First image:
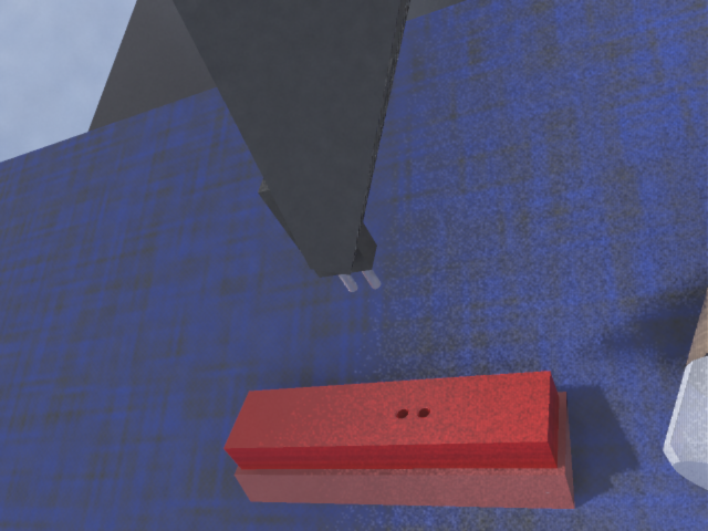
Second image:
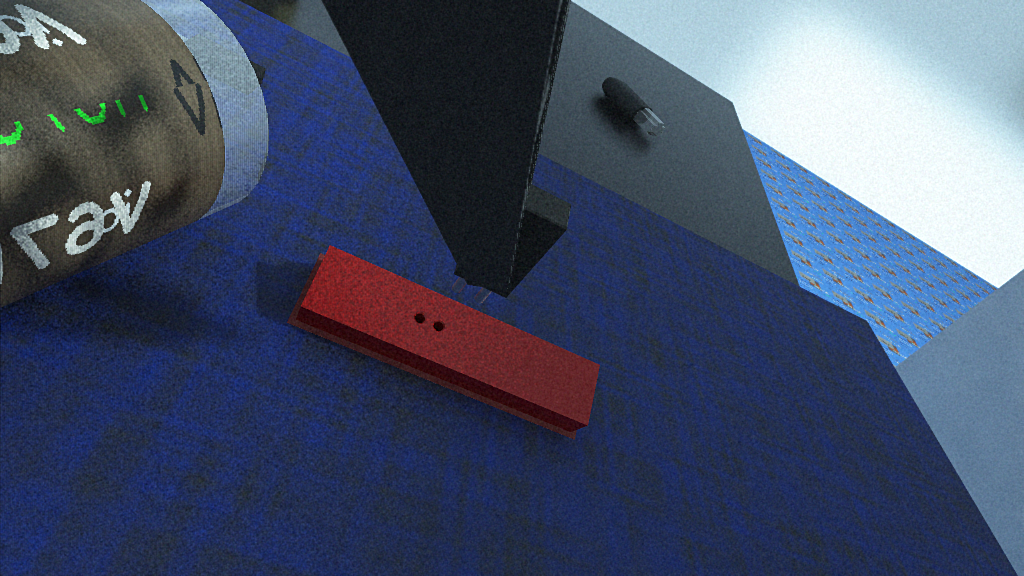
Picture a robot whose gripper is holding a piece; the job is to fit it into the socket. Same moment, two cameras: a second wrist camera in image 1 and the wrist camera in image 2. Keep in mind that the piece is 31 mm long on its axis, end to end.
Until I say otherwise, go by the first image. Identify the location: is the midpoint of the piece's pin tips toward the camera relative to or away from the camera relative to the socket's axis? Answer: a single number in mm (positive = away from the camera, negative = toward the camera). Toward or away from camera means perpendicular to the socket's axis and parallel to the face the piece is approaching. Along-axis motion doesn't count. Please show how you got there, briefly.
The first image: tip at (364, 286), socket at (412, 412)
The second image: tip at (467, 294), socket at (429, 321)
Let g be the gap along the axis, d the offset away from the first image's camera, and s the offset to the right in the first image
s ≈ 3.5 mm
In the first image it looks 25.9 mm out along the axis: 0.68 g + 0.73 d - 0.01 s = 25.9
In the second image it looks 9.2 mm out along the axis: 0.45 g - 0.55 d - 0.71 s = 9.2
Solving: g = 32.4 mm, d = 5.3 mm
Final answer: 5.3
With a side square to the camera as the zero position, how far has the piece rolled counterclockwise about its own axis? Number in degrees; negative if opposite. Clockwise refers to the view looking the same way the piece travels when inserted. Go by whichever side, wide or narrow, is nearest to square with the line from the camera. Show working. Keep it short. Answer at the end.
Across its tip, its midline runs from (349, 288) to (380, 284)
Square to the camera, that would run from (350, 296) to (379, 277)
So it's rolled about 35° clockwise
Final answer: -35
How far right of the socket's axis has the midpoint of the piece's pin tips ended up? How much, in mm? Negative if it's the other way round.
3.5
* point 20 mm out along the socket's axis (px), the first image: (380, 352)
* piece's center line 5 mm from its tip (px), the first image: (354, 270)
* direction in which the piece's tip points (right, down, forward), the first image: [0.42, 0.62, 0.66]
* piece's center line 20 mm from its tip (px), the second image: (511, 239)
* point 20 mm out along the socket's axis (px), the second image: (456, 291)
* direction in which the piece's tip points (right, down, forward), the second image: [-0.43, 0.49, 0.75]
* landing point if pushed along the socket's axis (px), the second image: (420, 343)
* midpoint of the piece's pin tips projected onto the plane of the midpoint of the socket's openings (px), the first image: (418, 389)
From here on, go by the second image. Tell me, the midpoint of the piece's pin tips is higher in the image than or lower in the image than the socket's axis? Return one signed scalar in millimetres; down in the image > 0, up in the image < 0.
6.0
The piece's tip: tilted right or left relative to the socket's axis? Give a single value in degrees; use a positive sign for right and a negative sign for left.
-2
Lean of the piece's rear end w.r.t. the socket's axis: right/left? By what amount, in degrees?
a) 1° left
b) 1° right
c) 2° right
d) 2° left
c
